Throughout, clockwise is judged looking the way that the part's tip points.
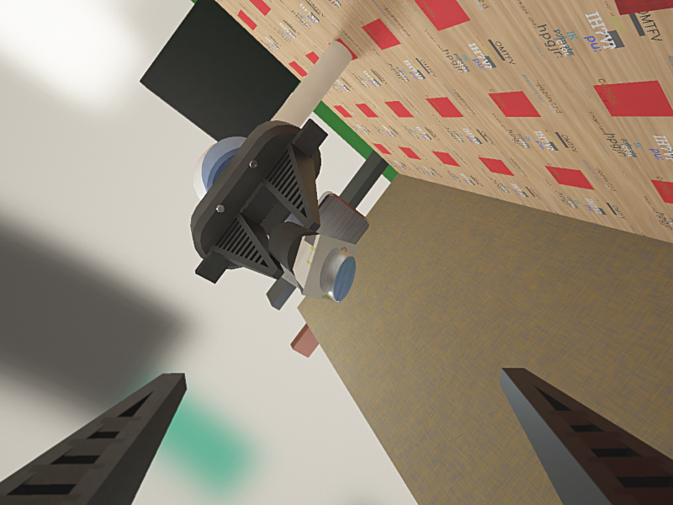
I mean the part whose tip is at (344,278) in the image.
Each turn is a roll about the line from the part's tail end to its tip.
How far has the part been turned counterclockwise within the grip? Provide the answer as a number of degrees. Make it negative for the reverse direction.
-19

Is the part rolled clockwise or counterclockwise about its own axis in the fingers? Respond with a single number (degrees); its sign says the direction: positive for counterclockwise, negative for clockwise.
-19
